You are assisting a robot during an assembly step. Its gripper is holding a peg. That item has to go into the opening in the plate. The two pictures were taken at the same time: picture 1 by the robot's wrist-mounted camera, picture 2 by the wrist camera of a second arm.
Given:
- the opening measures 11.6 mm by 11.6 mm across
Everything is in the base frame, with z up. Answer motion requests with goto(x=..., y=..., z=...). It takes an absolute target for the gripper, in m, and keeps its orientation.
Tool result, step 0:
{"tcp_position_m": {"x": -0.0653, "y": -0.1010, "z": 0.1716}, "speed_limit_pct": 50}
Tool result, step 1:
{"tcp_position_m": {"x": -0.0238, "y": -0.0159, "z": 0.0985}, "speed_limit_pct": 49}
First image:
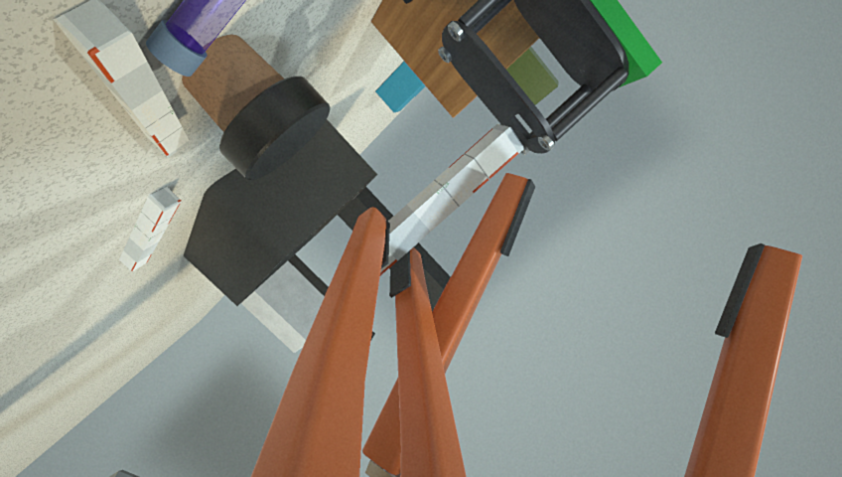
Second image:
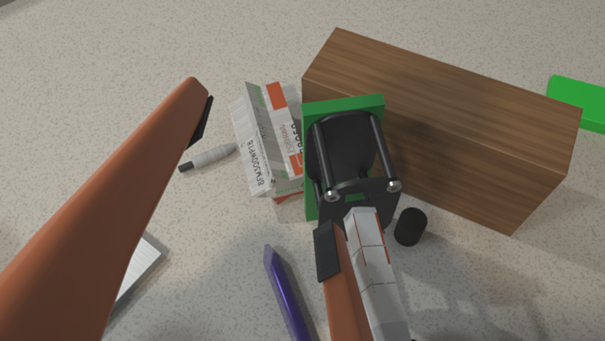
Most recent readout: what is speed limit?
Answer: 49%

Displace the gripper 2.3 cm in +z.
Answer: goto(x=-0.0238, y=-0.0159, z=0.1215)

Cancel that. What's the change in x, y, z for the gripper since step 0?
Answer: {"x": 0.0415, "y": 0.0851, "z": -0.0731}

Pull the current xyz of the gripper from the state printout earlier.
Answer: {"x": -0.0238, "y": -0.0159, "z": 0.0985}
